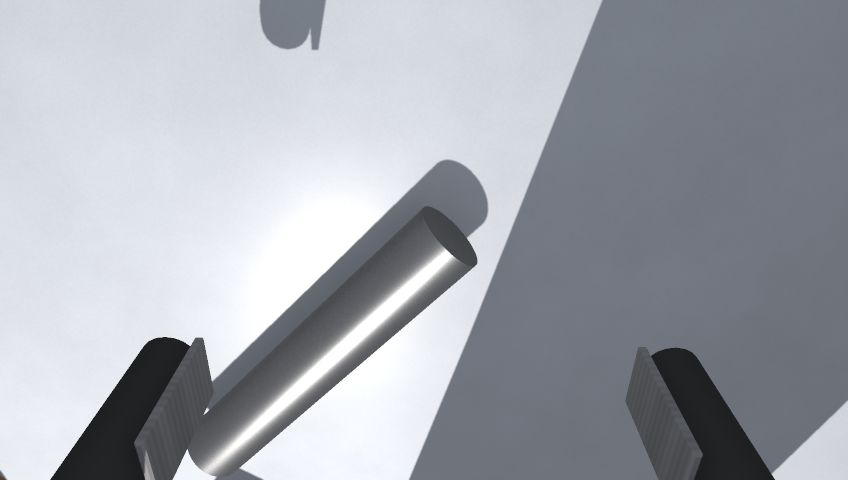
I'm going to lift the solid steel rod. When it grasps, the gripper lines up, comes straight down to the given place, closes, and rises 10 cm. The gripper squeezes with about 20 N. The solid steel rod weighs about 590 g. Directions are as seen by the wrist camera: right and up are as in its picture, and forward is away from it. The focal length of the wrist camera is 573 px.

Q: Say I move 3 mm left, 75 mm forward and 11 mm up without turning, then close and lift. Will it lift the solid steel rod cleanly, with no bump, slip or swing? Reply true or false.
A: false

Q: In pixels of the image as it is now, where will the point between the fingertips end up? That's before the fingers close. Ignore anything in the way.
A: [414, 290]

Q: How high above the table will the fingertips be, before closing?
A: 11 mm
